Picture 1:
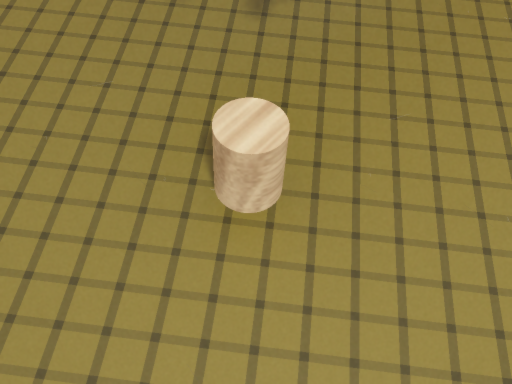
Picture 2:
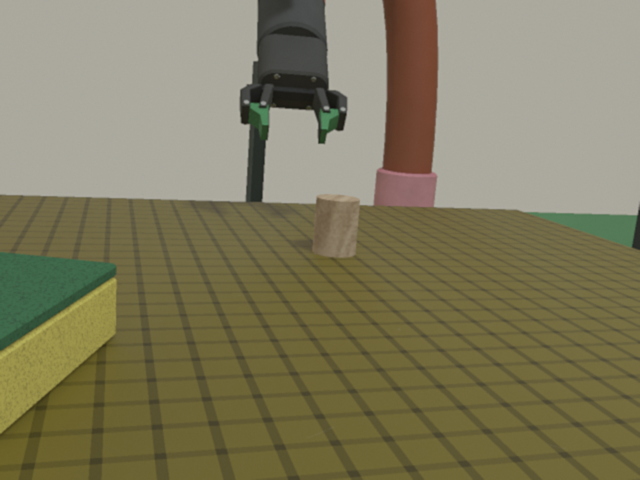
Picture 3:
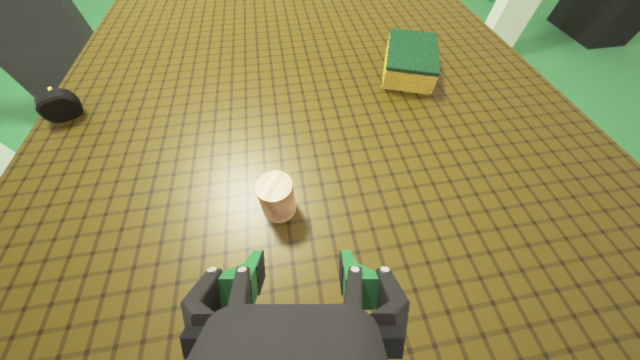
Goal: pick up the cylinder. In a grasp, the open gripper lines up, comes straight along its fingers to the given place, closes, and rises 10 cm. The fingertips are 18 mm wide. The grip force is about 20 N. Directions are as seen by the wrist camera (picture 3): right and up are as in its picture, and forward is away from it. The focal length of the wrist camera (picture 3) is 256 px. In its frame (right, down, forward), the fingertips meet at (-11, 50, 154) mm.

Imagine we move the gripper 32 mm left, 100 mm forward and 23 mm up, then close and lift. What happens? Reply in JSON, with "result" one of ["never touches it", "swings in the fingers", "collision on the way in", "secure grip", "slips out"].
{"result": "secure grip"}
